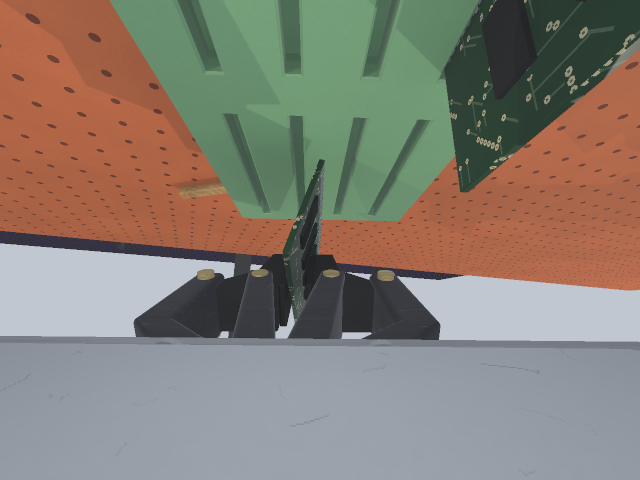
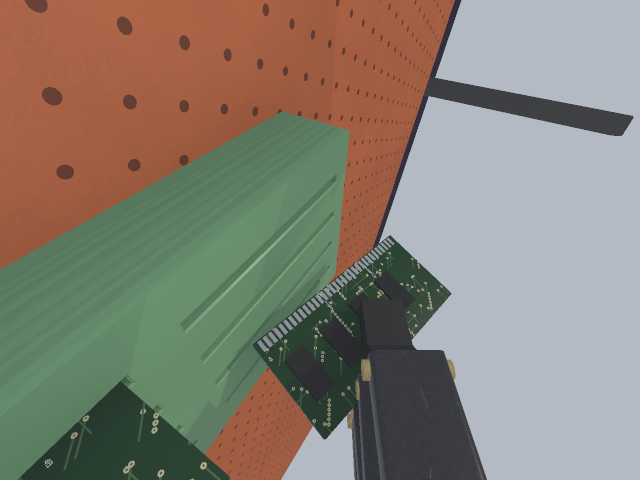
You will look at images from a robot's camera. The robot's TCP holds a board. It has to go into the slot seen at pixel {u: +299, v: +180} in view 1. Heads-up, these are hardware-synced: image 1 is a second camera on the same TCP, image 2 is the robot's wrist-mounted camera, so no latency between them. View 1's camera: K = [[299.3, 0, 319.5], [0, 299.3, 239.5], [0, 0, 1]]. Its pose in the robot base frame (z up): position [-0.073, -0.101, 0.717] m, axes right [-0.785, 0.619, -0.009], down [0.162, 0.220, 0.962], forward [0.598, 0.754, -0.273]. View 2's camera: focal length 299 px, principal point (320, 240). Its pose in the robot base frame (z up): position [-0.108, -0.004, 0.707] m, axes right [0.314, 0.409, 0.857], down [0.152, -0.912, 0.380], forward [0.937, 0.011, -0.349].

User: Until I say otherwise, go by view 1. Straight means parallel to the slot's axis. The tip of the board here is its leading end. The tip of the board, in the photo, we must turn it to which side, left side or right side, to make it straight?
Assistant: left
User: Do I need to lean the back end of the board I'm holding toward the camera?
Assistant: No.
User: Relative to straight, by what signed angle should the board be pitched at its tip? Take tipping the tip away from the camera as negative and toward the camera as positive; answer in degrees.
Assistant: +15°
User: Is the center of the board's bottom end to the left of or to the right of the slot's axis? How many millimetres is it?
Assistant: 7.8 mm right
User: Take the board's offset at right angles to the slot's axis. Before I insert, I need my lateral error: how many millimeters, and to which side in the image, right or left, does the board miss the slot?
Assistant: 7.8 mm, right
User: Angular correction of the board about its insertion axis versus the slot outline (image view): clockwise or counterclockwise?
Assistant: clockwise
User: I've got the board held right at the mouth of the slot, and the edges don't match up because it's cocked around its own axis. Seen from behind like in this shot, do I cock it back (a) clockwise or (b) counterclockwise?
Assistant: a
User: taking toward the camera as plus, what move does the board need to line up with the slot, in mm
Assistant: +10.4 mm
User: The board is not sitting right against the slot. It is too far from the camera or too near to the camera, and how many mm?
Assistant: Too far from the camera, by 10.4 mm.
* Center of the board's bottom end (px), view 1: (319, 224)
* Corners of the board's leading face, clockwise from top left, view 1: (319, 161), (324, 162), (319, 262), (316, 261)
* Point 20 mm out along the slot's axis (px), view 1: (298, 233)
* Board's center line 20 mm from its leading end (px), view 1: (304, 268)
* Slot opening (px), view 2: (286, 298)
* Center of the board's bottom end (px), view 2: (331, 281)
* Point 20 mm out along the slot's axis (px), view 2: (333, 324)
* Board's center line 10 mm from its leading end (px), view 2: (350, 302)
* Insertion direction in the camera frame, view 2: [-0.86, -0.38, 0.35]
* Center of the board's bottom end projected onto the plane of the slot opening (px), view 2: (301, 266)
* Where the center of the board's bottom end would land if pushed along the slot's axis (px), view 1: (319, 193)
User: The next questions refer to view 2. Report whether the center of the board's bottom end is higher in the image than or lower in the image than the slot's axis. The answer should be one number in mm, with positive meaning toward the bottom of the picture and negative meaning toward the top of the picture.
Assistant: -12.9
